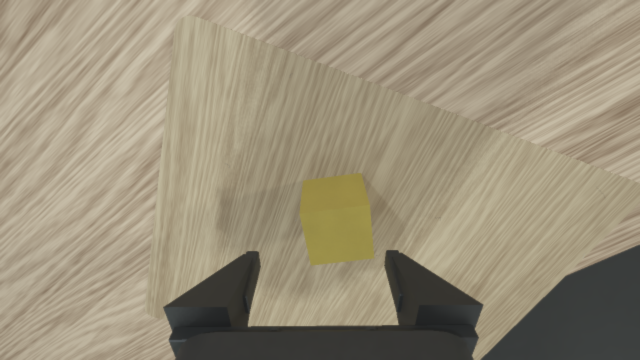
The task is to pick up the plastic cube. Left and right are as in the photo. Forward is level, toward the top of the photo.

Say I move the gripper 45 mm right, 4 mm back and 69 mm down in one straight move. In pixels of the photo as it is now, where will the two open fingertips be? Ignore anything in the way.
[338, 196] and [427, 195]

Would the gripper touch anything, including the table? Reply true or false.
true

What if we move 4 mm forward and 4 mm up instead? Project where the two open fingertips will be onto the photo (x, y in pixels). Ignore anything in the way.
[257, 259] and [387, 258]

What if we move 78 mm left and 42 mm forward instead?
[79, 188] and [222, 187]

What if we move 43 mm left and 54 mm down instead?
[211, 202] and [306, 202]
